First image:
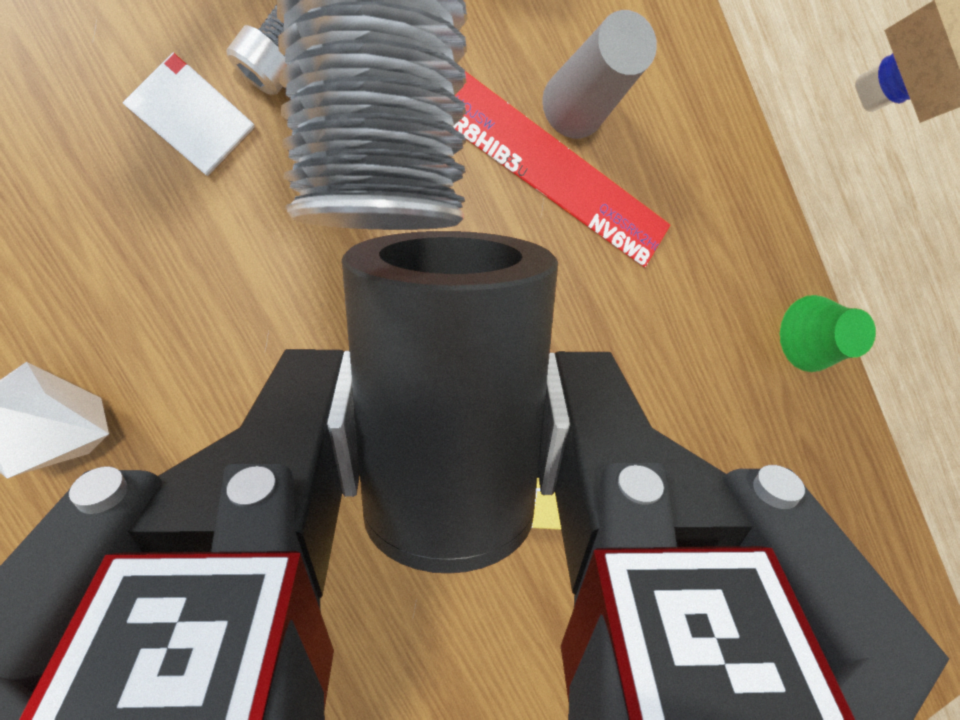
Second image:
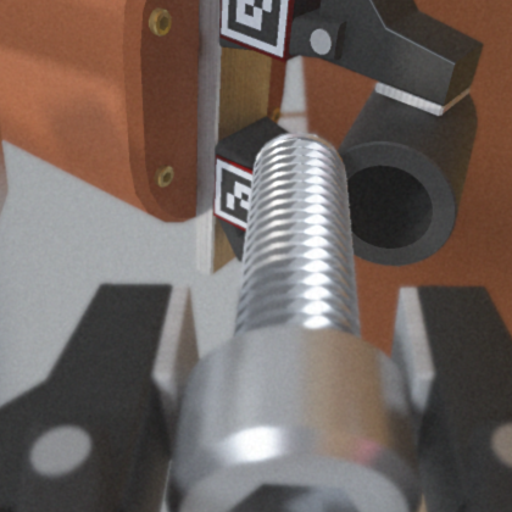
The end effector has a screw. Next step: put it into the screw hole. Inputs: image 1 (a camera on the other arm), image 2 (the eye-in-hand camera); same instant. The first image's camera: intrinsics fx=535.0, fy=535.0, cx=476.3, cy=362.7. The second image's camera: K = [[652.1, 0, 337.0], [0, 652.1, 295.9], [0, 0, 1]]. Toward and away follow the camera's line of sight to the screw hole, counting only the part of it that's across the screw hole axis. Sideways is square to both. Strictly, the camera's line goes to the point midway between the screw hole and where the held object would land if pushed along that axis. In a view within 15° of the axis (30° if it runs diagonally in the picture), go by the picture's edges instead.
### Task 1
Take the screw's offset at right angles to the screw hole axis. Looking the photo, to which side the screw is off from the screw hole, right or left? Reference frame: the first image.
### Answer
Left
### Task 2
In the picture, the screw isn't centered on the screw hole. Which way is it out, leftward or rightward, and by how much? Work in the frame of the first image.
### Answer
Leftward, 7.4 mm
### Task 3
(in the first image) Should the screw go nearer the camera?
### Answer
No
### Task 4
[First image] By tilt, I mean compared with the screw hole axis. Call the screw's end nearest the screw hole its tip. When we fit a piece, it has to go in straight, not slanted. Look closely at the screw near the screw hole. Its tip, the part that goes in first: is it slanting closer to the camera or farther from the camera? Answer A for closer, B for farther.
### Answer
A
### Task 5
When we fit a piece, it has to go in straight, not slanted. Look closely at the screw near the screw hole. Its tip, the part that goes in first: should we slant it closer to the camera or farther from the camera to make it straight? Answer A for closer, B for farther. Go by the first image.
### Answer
B
